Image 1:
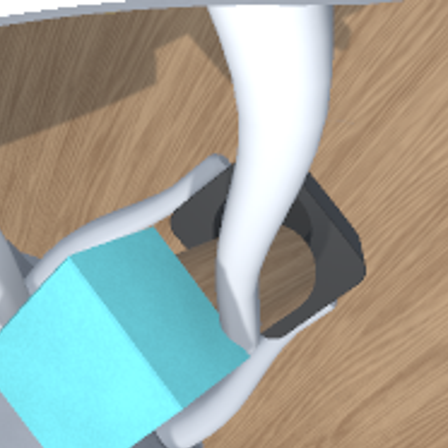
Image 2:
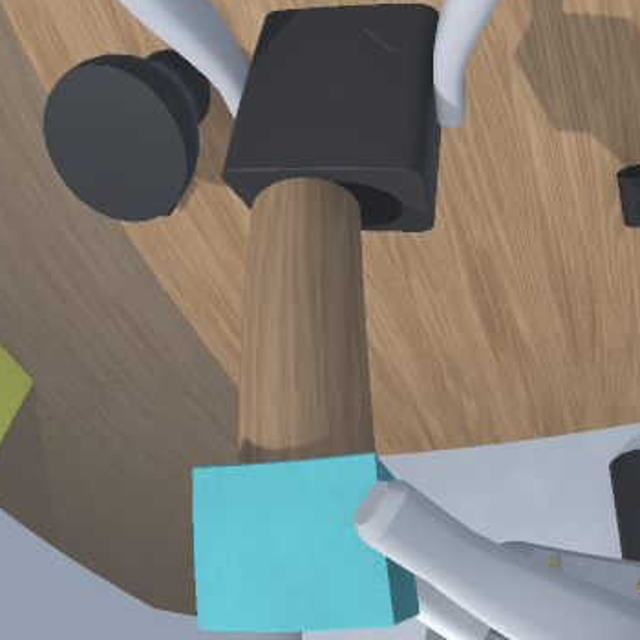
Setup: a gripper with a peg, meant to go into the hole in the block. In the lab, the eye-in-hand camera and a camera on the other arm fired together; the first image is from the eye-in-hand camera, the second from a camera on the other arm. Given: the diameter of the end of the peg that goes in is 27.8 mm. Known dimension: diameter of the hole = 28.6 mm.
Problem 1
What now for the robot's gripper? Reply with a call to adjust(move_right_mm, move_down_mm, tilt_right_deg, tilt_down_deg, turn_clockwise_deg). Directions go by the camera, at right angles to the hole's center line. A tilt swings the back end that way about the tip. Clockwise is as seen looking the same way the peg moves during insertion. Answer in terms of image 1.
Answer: adjust(-2.5, -10.6, 18, 0, 0)
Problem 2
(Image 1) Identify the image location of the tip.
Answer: (270, 269)
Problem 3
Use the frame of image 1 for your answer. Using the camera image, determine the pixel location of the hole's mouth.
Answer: (262, 231)
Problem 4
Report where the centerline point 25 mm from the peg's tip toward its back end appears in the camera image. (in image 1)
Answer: (232, 288)
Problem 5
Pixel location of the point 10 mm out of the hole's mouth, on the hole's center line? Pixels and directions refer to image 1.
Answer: (258, 237)
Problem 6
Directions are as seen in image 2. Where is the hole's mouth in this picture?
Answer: (349, 205)
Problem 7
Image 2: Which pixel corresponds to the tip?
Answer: (305, 214)
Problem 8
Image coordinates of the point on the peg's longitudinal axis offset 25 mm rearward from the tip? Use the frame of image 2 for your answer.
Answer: (303, 301)
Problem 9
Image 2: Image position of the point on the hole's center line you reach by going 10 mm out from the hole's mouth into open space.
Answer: (344, 242)
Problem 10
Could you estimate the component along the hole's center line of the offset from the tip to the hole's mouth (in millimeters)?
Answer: 4.5
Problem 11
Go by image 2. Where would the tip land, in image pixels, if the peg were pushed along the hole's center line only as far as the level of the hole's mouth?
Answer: (308, 198)
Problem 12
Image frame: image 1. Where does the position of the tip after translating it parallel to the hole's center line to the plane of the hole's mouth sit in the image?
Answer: (271, 266)
